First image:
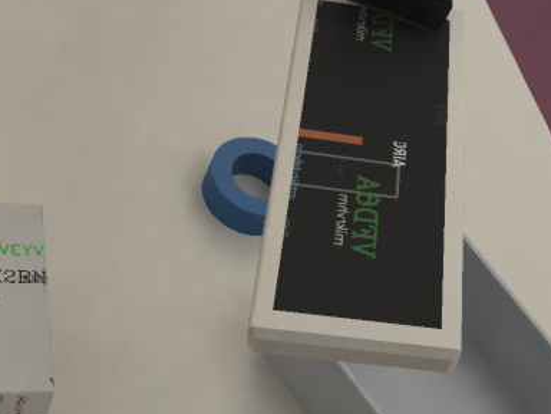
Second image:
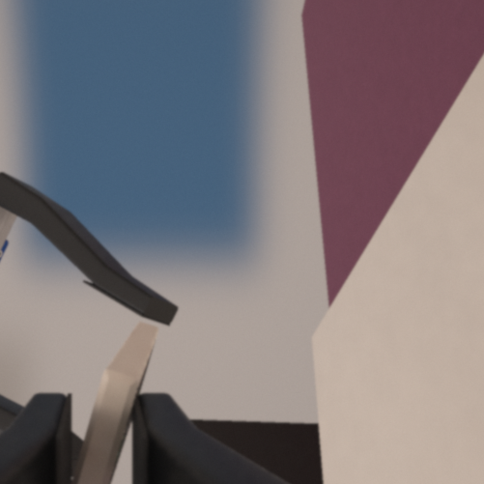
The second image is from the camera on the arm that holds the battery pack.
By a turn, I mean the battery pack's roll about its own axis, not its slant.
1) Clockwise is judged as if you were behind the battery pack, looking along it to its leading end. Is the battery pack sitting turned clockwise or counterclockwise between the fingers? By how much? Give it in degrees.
16° clockwise

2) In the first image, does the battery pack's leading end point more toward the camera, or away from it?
Toward

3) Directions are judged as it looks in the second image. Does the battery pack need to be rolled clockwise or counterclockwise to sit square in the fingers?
Counterclockwise

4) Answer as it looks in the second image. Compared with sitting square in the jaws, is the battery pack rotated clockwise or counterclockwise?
Clockwise

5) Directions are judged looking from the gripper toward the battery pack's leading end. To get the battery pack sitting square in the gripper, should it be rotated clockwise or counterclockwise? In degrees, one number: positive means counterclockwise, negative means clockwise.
16
